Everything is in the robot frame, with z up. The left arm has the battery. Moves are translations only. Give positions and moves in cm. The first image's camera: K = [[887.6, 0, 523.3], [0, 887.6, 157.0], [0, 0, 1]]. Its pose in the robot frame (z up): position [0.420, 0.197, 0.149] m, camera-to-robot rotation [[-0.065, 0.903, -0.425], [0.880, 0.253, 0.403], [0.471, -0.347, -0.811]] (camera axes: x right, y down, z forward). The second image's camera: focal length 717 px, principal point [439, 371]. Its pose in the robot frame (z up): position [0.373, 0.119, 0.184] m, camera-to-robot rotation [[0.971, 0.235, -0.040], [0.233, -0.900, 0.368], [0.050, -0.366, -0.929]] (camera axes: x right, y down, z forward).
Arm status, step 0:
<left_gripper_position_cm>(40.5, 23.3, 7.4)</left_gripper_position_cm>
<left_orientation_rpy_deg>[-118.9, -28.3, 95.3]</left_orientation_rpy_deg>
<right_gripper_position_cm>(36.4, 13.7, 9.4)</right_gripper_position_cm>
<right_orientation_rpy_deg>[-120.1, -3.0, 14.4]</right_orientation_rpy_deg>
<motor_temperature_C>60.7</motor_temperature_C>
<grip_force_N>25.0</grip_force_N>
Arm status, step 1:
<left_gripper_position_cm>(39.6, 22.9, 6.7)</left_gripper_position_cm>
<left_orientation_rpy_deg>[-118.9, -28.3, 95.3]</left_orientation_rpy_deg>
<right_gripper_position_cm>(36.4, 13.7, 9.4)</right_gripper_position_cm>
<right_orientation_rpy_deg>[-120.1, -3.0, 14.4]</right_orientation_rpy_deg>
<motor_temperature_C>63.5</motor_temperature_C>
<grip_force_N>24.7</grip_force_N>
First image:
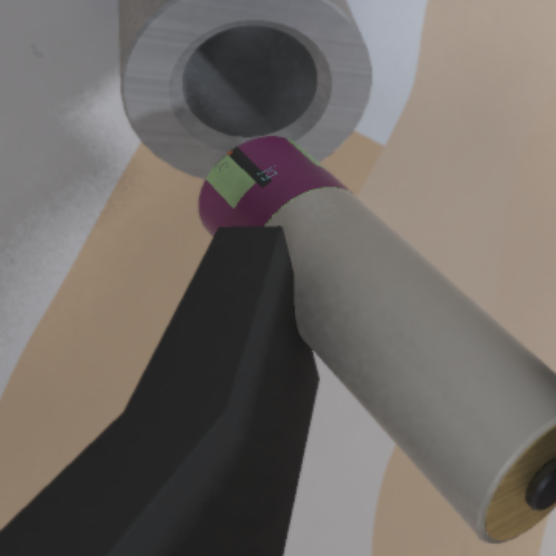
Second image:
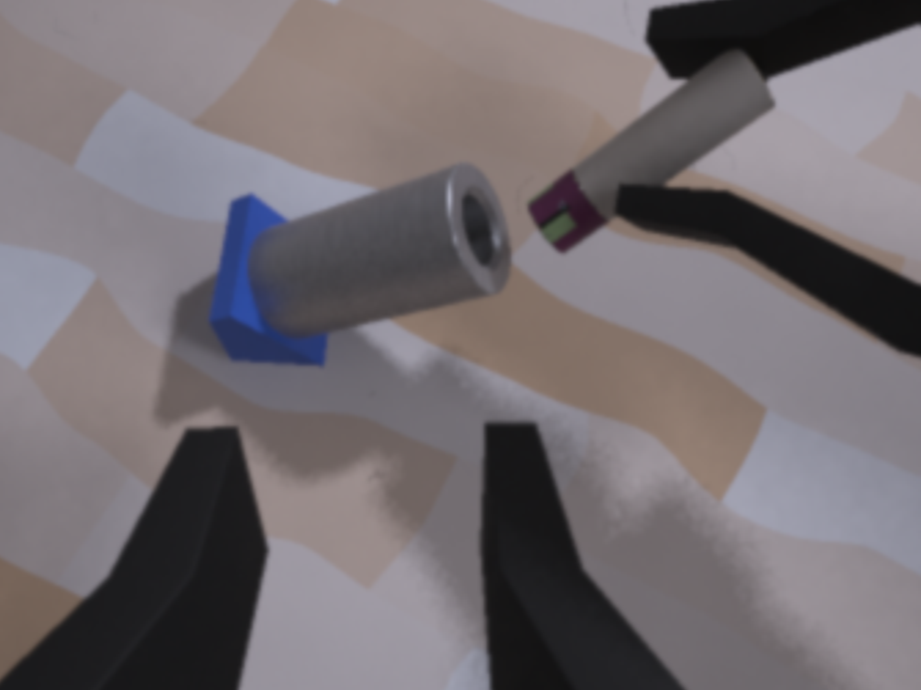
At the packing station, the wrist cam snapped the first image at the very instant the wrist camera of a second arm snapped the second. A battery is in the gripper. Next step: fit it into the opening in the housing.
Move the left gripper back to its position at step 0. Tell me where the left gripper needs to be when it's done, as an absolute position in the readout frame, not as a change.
(40.5, 23.3, 7.4)
